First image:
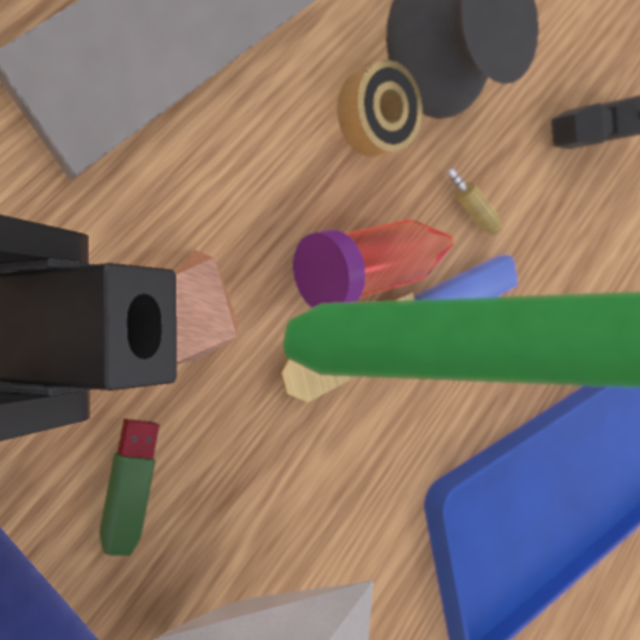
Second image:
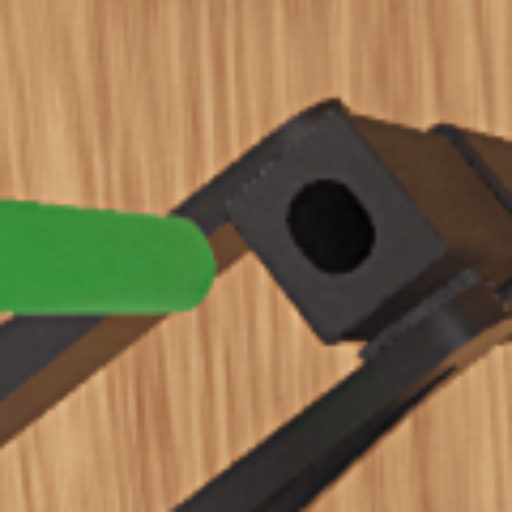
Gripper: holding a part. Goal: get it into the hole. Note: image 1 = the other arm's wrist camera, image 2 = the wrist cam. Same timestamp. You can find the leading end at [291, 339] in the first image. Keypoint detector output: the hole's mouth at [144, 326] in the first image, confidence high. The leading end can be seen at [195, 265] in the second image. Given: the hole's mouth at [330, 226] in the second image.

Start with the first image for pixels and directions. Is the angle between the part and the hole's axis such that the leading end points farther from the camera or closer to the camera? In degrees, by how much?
0°
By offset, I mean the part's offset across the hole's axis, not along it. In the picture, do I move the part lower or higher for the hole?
Move it higher in the picture.
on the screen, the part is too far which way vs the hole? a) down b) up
a
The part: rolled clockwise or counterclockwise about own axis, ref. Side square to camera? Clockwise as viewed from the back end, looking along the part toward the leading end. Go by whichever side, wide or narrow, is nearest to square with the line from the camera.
Clockwise
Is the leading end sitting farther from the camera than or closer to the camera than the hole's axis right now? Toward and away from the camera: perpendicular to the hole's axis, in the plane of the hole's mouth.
Closer
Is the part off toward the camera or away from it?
toward
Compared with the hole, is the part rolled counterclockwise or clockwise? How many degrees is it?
25° clockwise
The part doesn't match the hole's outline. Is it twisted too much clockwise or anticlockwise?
clockwise
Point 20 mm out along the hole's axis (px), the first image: [259, 325]
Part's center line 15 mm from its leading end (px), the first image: [424, 339]
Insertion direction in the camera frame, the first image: [-0.78, 0.01, 0.63]
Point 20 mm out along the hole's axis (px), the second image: [254, 219]
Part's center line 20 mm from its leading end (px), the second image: [91, 260]
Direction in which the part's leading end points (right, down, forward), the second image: [0.47, 0.04, 0.88]
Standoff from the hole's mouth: 27.2 mm
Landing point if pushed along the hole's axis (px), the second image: [305, 269]
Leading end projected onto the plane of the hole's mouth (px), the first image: [123, 337]
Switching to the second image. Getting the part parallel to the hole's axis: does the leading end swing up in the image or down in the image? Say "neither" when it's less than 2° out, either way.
neither
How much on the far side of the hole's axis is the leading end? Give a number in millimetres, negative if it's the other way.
2.4
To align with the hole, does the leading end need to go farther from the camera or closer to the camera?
Closer
